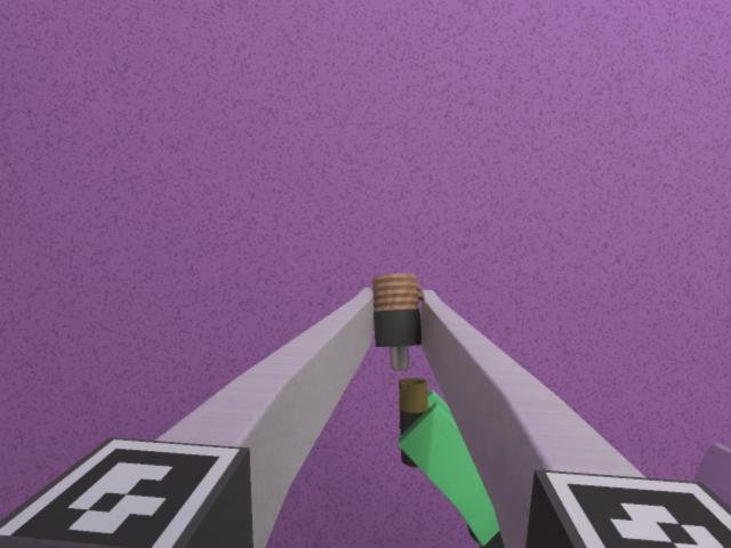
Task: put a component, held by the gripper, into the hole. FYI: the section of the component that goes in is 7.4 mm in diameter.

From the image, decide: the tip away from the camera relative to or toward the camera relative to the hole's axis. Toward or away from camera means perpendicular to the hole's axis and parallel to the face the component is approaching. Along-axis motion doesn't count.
toward
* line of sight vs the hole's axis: 77 deg
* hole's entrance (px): [413, 381]
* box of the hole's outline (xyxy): [402, 378, 423, 383]
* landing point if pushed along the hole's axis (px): [400, 383]
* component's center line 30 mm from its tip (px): [395, 292]
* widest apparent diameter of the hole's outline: 21 px
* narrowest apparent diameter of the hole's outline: 5 px

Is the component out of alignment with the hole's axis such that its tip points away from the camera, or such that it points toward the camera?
toward

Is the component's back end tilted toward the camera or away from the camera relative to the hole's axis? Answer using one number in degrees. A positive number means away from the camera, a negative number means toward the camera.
5
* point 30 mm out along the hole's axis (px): [410, 304]
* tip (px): [400, 370]
